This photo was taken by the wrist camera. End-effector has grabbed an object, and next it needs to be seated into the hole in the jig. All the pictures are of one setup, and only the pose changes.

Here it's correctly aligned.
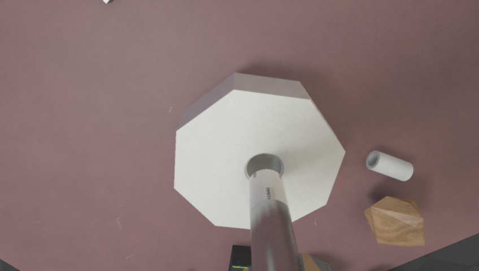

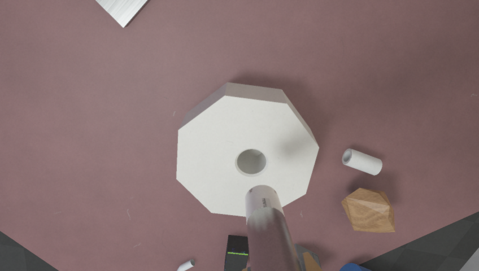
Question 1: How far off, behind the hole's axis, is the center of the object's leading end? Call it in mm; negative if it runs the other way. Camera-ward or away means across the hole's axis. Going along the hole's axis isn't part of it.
-2
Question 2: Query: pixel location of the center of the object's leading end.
[261, 200]
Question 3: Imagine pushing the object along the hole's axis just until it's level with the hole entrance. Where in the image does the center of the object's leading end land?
[258, 160]

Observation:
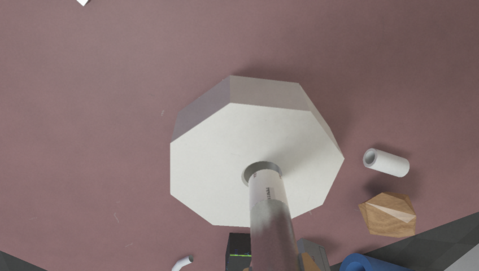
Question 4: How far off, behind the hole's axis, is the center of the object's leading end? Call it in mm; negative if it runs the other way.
-3
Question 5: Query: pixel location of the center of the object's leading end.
[265, 183]
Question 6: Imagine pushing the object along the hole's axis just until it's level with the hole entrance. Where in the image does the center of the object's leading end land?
[264, 172]
